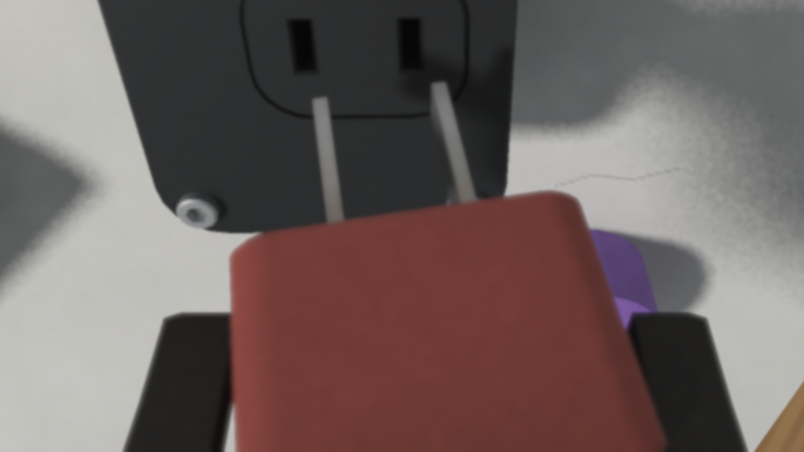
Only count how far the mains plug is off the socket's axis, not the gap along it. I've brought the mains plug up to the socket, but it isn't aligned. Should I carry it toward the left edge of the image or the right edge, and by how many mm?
The left edge, 3.4 mm
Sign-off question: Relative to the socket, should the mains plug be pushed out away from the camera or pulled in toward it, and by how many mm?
In toward the camera, 1.0 mm
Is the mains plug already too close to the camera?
No
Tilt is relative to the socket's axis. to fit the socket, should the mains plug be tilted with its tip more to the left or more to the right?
right
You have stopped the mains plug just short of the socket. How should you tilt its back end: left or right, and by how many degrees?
Left, 13°
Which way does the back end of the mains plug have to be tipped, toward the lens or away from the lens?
Toward the lens
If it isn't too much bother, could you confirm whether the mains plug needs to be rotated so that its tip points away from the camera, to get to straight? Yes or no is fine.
Yes
